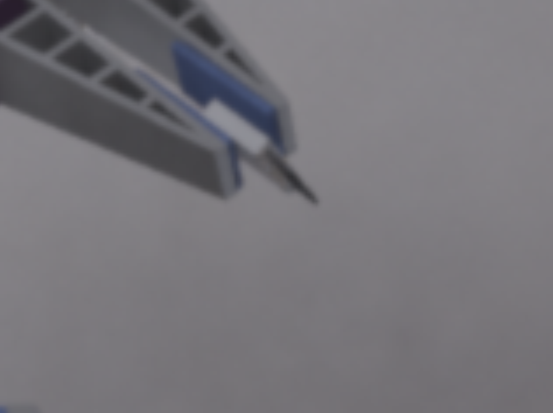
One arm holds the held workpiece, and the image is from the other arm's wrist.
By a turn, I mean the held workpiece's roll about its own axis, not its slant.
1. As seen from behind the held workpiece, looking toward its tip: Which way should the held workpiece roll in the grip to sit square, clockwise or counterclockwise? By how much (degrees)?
Counterclockwise, 19°
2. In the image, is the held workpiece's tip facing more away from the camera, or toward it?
Toward
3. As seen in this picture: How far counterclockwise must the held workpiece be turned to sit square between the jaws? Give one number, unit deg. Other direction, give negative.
-19
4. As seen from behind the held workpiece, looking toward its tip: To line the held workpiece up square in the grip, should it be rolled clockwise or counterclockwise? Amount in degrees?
Counterclockwise, 19°
